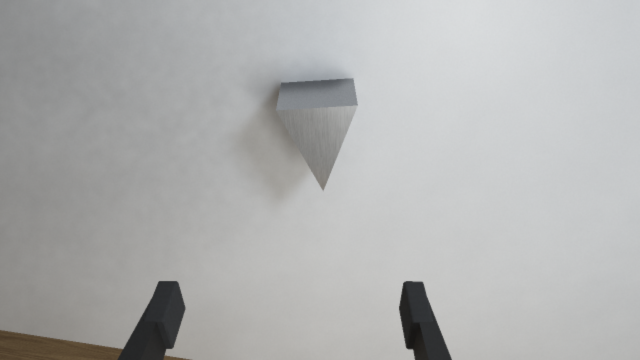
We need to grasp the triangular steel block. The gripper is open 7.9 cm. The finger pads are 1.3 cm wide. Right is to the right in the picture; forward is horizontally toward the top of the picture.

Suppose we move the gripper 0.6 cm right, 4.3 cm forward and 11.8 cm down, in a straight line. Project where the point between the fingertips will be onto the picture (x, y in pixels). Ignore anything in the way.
(312, 63)

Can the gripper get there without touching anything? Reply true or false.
false

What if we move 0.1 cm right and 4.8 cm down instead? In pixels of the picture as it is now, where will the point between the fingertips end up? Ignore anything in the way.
(299, 211)

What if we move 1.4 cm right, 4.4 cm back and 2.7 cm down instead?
(327, 309)

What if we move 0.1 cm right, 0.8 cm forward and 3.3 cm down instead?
(297, 217)

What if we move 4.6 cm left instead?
(164, 295)
